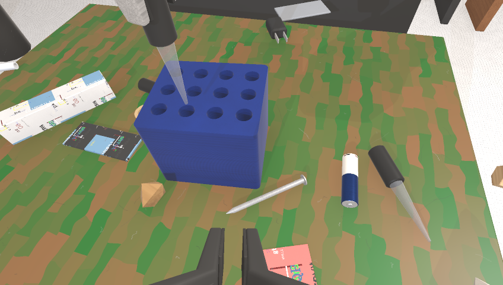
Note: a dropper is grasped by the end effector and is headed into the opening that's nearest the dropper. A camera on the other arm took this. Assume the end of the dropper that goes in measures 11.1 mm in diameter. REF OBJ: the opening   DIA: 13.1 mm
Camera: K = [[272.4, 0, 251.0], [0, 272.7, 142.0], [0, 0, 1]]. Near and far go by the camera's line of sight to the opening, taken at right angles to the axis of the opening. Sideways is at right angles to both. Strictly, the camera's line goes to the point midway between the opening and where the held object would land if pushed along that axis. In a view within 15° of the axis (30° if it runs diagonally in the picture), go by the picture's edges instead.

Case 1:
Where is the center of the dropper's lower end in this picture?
(186, 103)
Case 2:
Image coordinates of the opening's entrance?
(186, 110)
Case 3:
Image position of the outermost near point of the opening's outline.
(188, 116)
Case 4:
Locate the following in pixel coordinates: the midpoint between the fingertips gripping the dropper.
(155, 10)
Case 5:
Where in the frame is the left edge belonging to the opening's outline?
(178, 113)
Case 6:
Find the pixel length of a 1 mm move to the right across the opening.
1.3
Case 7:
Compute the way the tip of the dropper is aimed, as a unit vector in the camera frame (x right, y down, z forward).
[0.06, 0.59, 0.81]
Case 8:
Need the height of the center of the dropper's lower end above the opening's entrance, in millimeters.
12.6 mm
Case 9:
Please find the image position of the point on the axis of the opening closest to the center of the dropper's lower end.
(182, 99)
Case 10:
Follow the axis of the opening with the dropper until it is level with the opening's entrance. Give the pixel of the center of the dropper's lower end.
(190, 115)
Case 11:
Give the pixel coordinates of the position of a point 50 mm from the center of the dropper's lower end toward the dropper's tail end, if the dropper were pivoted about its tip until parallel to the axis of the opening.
(166, 41)
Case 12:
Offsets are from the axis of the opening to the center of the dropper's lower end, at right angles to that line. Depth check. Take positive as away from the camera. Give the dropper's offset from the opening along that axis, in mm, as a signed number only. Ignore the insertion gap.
-5.8
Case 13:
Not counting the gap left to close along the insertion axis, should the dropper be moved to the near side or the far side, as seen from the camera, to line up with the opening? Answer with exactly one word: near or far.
far
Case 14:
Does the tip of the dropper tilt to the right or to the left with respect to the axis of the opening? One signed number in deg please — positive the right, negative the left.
1
